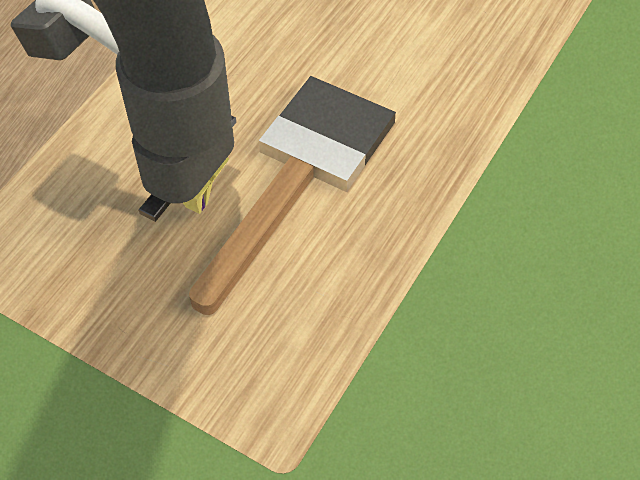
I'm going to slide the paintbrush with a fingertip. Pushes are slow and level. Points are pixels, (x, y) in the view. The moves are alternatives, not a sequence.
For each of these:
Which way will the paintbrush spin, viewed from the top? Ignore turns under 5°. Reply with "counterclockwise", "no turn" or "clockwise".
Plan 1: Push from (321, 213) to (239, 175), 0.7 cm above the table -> clockwise
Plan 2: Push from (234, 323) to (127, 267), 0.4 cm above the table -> clockwise
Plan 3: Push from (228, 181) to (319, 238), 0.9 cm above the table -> counterclockwise
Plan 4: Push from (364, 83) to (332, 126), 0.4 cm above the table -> no turn
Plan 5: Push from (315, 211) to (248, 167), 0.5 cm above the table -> clockwise
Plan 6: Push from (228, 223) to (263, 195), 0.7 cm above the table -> no turn
